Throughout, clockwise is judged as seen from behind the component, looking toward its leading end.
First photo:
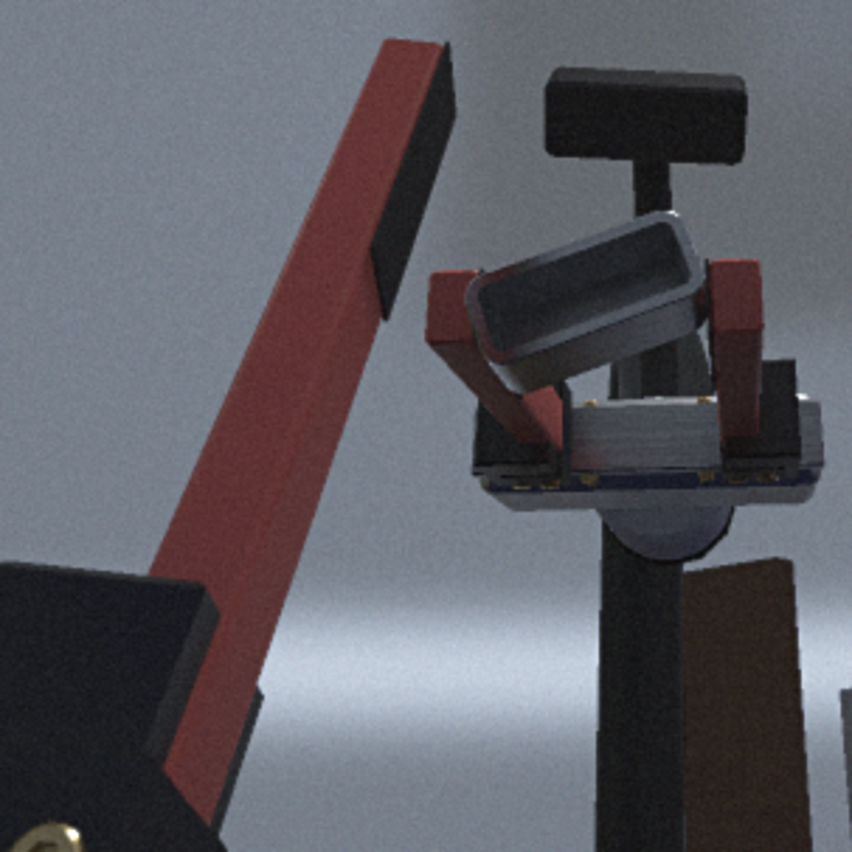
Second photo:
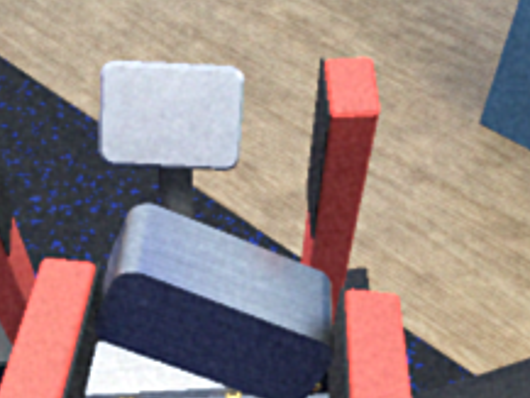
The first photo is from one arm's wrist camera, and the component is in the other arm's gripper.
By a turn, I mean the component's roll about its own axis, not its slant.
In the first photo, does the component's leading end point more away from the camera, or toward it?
Toward
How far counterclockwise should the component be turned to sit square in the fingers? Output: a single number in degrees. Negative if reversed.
+19
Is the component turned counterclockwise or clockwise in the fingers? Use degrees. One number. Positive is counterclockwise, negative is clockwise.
-19
